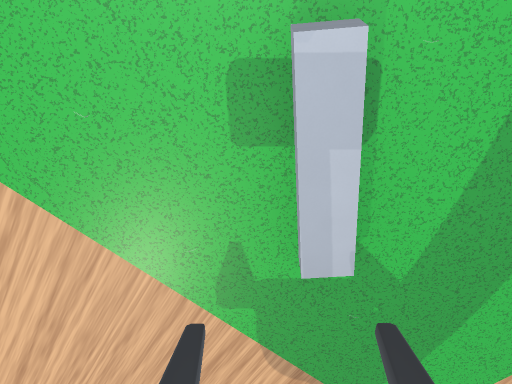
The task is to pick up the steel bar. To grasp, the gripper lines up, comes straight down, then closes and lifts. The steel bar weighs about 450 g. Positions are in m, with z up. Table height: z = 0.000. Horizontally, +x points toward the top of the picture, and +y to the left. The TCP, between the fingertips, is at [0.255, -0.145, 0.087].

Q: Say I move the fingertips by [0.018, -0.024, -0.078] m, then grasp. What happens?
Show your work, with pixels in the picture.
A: Open fingertips: [271, 167] and [391, 166]
Their height above the table: 0.009 m
Way in: clear.
The fingers overlap it by 0.008 m from their tips.
Width at the pads: 0.028 m
Once gripped, the pads press on it head-on.
Weight: about 450 g
Center of mass: [326, 166], 0.000 m horizontally from the middle of where it's gripped
The pads can hold that.
Answer: It's held firmly, and lifts cleanly.
